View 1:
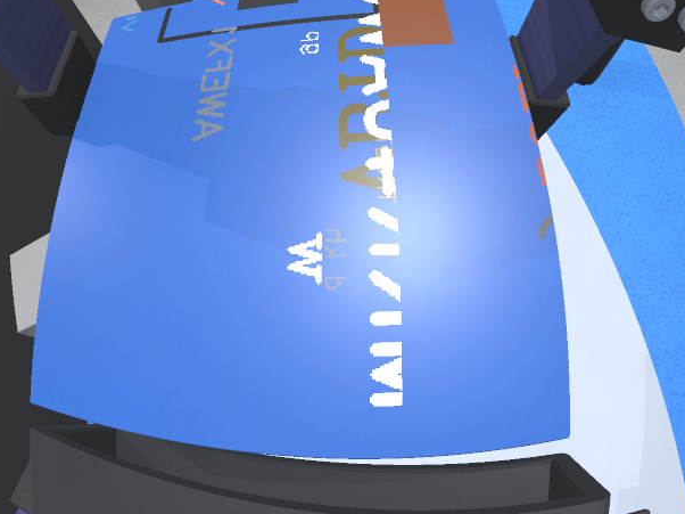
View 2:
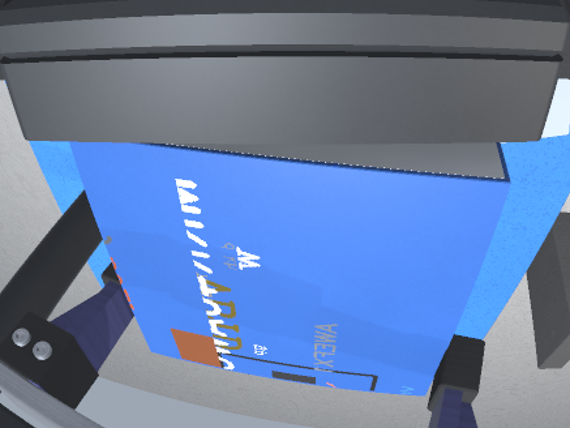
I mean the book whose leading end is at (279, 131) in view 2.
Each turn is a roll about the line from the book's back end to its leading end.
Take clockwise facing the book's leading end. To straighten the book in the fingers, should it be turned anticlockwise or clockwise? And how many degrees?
10° clockwise
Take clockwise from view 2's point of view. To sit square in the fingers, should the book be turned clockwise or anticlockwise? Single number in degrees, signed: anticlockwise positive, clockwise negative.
-10
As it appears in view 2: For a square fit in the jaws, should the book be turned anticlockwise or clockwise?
Clockwise
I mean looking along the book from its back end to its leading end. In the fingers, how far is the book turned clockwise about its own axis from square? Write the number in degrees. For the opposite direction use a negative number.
10
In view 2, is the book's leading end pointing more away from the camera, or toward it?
Toward
